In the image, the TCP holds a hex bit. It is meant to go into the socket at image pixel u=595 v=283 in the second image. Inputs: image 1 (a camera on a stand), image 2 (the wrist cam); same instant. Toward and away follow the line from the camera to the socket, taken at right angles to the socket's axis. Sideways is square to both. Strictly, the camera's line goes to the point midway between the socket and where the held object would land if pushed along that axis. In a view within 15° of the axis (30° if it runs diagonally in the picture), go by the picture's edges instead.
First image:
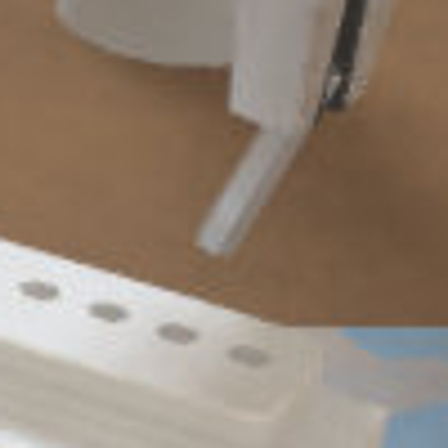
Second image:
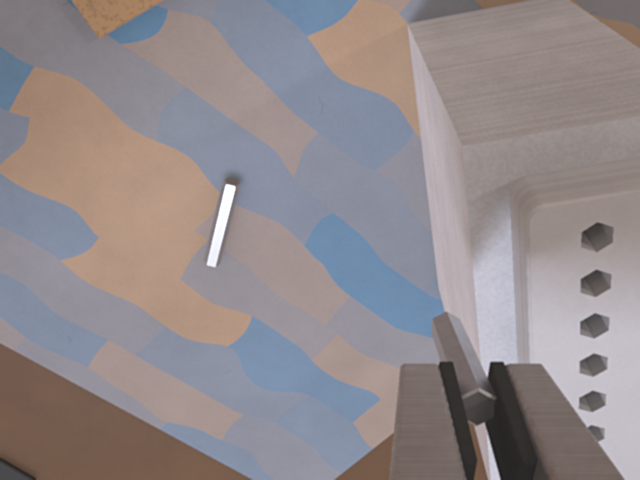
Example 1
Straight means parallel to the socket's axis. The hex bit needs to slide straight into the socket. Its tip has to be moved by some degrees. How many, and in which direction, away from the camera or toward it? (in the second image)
17 degrees, toward the camera.
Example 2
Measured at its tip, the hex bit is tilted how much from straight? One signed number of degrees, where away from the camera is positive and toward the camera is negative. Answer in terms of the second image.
+17°
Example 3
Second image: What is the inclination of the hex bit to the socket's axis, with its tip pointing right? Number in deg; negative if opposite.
-6
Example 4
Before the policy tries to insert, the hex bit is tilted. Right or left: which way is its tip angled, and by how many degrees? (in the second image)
Left, 6 degrees
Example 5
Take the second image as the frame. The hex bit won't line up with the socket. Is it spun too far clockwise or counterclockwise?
It's spun 11° too far clockwise.
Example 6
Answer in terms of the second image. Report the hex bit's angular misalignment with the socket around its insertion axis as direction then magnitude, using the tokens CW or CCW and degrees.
CW 11
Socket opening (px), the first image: (177, 333)
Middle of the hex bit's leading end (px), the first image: (213, 245)
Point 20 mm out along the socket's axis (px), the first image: (200, 214)
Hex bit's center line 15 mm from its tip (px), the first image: (257, 173)
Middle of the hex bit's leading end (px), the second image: (445, 325)
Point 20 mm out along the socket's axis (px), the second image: (635, 348)
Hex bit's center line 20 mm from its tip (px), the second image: (460, 364)
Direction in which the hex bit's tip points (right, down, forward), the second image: [0.04, -0.23, 0.97]
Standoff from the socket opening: 1 mm
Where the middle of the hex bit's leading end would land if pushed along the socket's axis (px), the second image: (444, 322)
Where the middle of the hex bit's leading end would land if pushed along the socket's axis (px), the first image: (212, 251)
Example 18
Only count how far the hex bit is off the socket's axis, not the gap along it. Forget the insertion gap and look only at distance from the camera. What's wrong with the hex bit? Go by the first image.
Too far from the camera.
